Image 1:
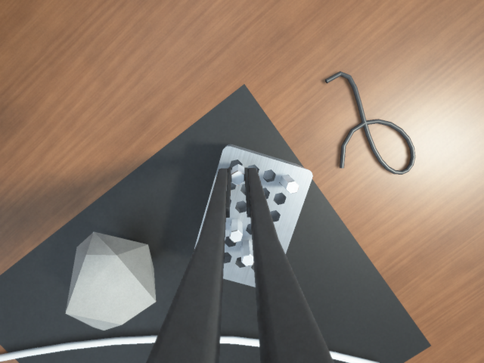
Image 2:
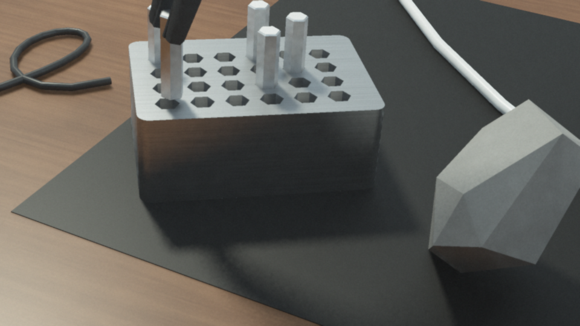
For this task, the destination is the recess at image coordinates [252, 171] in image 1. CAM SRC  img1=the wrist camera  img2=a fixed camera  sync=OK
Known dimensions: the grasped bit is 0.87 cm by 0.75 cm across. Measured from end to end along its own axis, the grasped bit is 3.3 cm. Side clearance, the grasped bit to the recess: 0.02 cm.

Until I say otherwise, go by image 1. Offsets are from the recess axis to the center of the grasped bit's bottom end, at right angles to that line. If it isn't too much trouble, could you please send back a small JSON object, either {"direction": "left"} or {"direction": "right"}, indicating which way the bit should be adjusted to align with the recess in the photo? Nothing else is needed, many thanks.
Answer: {"direction": "right"}

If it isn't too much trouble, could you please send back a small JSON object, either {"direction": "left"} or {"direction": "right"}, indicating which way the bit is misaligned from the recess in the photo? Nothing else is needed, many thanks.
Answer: {"direction": "left"}

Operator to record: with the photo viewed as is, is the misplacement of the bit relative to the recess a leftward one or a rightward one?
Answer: Leftward

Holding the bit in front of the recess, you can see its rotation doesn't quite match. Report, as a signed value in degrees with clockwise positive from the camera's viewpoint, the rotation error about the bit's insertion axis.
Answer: -17 degrees

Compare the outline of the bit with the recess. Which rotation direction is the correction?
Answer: Clockwise

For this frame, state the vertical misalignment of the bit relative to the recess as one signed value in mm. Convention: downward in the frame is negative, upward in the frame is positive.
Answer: +1 mm

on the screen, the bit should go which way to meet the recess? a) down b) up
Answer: a

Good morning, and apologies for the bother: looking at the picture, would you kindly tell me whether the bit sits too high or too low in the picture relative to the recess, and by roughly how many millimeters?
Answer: Too high, by 1 mm
